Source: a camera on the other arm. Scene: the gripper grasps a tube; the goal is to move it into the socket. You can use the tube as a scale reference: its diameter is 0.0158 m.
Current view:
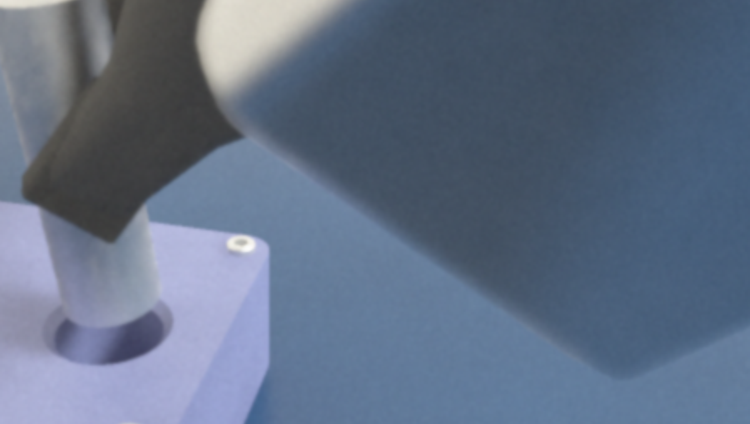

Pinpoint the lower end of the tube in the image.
(112, 296)
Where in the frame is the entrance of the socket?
(108, 324)
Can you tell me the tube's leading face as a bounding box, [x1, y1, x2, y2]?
[63, 268, 161, 327]
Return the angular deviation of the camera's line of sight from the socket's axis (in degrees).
55°
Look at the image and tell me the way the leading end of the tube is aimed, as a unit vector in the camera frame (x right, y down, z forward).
[0.09, 0.88, 0.47]
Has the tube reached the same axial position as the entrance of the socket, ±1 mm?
no
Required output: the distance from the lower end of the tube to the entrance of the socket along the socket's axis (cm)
0.87 cm
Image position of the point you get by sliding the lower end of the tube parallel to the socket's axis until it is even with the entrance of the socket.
(116, 340)
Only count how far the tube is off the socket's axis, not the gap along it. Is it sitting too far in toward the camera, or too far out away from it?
Too far in toward the camera
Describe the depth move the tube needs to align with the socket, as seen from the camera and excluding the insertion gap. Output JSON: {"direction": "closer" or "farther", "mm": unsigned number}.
{"direction": "farther", "mm": 4.8}
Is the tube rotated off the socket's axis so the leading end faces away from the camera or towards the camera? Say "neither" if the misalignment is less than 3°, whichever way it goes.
neither
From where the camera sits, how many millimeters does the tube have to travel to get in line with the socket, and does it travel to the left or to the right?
1.0 mm, to the left
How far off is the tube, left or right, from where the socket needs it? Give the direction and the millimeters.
1.0 mm right
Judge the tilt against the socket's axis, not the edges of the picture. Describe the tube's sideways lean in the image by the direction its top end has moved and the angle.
Left, 6°
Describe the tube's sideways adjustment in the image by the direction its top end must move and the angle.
Right, 6°
